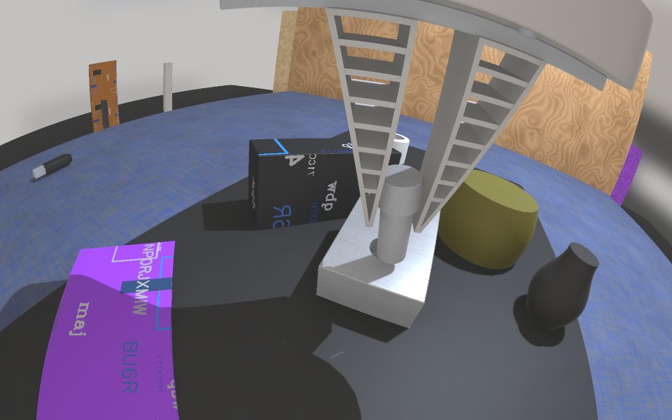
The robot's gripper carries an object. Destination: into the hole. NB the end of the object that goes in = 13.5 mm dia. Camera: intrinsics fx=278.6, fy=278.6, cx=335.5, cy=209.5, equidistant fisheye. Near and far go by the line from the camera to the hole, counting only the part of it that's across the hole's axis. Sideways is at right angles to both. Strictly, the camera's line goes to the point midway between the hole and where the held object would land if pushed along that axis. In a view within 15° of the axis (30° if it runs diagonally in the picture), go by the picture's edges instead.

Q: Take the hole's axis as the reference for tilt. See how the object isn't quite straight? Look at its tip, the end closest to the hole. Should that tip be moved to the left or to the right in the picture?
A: Left
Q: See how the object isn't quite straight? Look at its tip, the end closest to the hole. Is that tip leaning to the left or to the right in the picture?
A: Right
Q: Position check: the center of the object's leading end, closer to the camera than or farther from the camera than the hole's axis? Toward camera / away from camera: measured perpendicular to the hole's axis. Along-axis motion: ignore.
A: closer
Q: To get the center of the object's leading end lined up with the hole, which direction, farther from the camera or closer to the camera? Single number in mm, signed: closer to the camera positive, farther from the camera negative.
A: -6.7
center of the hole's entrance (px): [385, 248]
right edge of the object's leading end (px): [400, 257]
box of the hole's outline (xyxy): [369, 237, 400, 261]
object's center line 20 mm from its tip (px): [395, 223]
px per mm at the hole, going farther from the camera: 1.4
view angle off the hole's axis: 45.3°
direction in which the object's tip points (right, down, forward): [0.04, 0.78, 0.63]
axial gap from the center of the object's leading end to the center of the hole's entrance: 3.6 mm
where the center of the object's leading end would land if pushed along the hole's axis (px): [389, 260]
